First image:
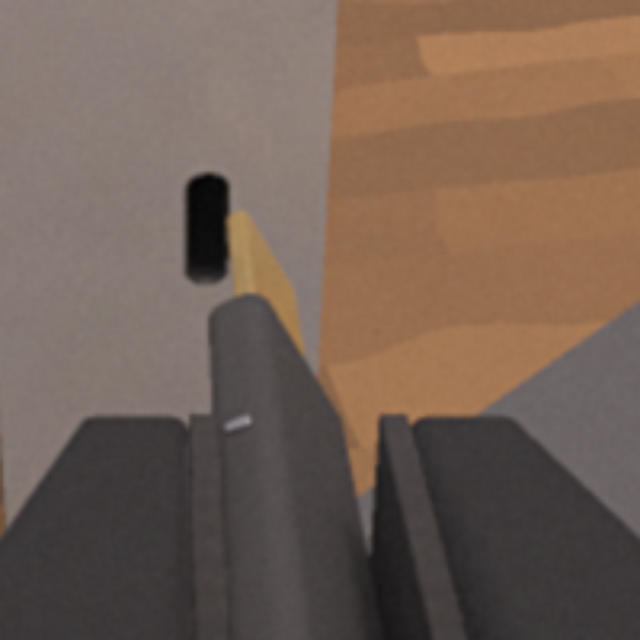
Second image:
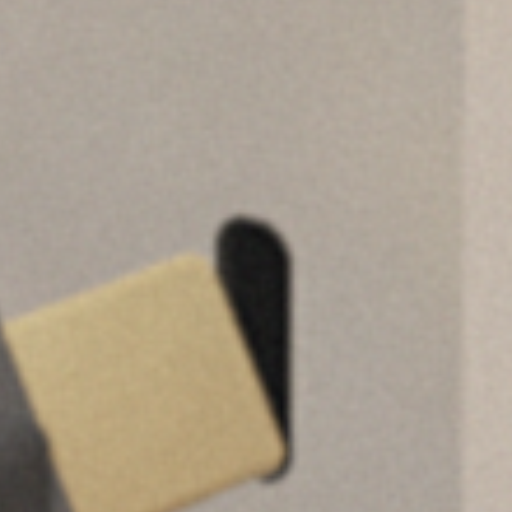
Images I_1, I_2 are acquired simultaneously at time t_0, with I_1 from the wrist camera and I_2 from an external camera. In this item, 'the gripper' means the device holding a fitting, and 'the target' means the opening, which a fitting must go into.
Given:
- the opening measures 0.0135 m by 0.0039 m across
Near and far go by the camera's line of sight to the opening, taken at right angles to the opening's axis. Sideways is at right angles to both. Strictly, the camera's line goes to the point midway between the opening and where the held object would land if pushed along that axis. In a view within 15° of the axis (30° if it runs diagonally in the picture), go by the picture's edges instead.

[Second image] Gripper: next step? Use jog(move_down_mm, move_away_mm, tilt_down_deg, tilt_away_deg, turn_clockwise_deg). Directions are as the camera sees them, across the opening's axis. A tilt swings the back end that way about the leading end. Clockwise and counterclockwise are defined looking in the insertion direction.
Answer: jog(0.0, 5.7, 3, -1, 28)
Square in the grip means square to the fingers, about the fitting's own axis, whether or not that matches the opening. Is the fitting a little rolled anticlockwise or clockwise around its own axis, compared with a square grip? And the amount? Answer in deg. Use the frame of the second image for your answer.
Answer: 28° anticlockwise
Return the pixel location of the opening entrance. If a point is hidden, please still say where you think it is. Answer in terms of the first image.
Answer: (207, 229)
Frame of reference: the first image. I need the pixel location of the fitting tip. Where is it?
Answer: (261, 254)
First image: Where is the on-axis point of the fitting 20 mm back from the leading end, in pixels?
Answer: (278, 391)
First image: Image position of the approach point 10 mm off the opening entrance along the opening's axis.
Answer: (214, 287)
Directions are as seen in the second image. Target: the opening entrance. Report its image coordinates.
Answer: (253, 349)
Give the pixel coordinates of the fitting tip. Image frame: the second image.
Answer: (231, 361)
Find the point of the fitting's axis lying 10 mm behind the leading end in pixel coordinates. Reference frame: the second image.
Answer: (107, 412)
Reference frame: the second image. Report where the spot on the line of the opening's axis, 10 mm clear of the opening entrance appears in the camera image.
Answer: (140, 405)
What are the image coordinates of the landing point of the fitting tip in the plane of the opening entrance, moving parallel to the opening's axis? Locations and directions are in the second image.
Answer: (330, 313)
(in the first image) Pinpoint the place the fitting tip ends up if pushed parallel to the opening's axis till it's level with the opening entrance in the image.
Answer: (251, 205)
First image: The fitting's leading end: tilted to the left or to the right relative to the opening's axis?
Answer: Right
